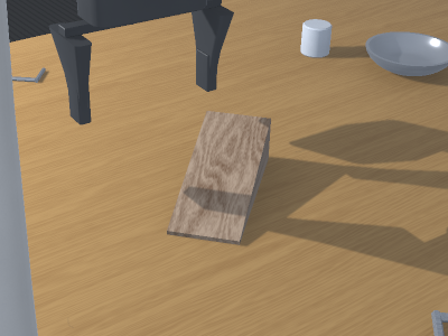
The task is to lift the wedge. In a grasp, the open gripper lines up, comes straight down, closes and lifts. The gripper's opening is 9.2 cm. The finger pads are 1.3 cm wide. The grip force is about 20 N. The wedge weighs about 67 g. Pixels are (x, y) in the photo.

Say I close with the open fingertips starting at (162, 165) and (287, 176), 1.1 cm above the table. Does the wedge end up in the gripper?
Yes
